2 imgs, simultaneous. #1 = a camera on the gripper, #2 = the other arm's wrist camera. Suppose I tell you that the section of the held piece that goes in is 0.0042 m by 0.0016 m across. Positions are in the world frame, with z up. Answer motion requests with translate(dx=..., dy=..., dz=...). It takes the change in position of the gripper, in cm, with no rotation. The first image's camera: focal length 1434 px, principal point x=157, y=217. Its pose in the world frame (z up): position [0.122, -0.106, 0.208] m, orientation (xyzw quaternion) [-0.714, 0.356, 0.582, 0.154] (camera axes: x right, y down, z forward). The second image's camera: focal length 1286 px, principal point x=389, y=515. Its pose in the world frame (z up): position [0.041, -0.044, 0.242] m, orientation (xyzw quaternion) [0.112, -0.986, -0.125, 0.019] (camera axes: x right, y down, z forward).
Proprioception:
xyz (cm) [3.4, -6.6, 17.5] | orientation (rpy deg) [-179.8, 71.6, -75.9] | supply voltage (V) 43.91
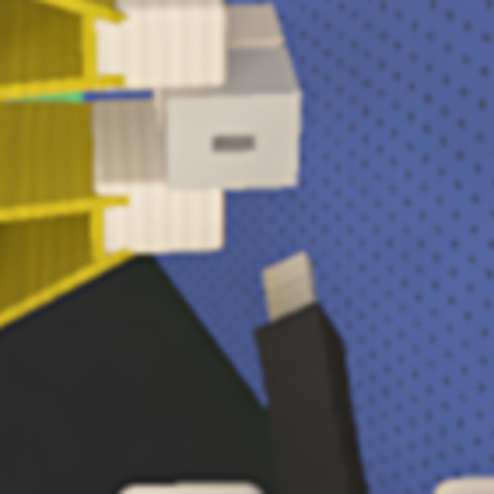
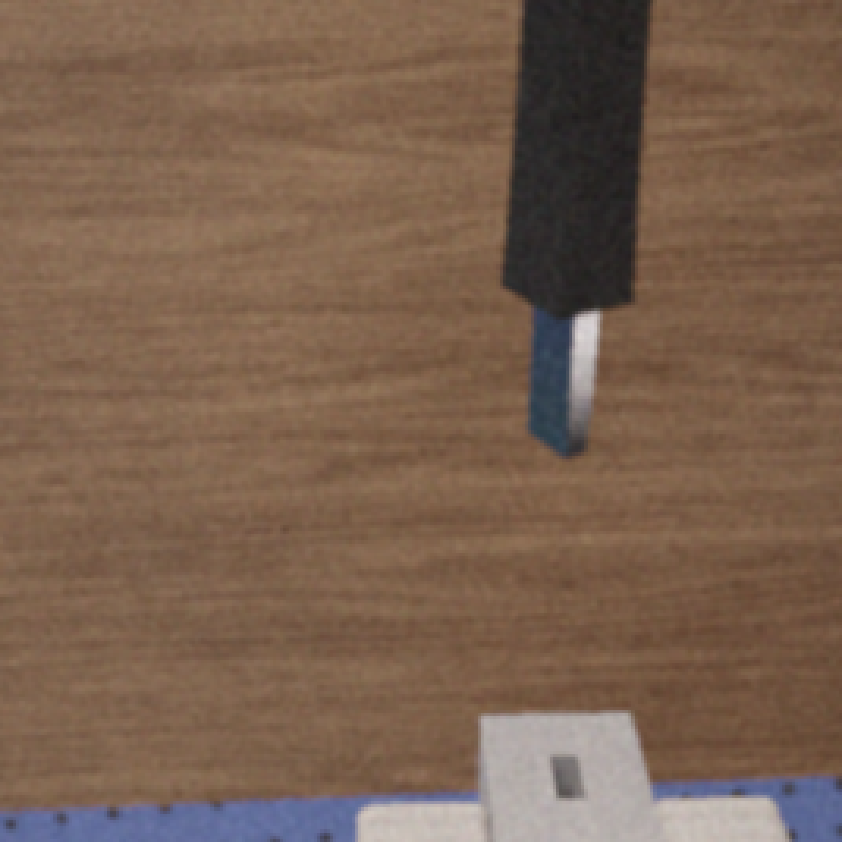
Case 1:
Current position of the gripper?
[3.4, -6.6, 17.5]
